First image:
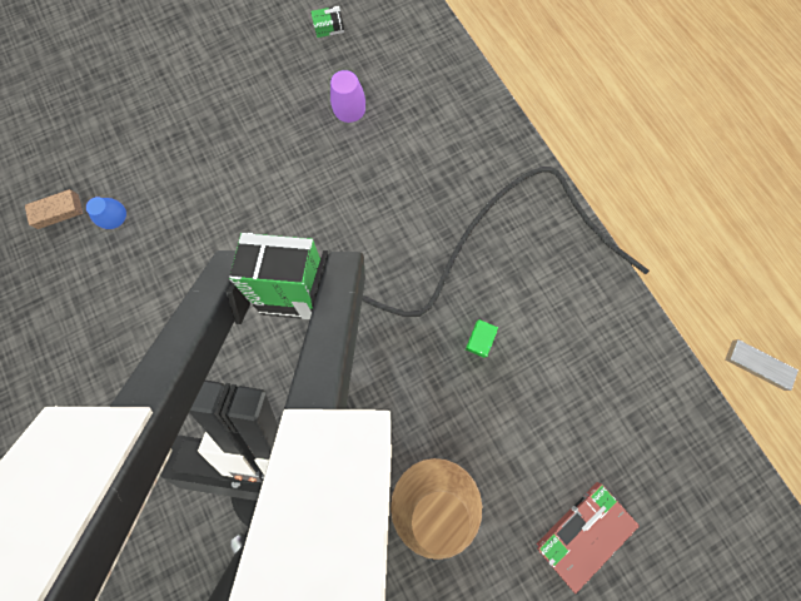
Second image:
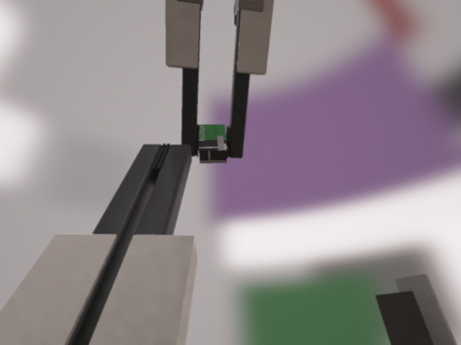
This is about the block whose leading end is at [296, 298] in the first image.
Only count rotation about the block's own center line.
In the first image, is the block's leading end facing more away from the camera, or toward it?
Away
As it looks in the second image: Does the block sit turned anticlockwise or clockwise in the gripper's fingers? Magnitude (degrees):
Anticlockwise, 5 deg
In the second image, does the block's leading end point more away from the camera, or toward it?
Toward
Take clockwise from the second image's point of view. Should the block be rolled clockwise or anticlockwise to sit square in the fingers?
Clockwise
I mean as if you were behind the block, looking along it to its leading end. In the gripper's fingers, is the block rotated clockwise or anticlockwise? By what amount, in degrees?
Clockwise, 5 deg
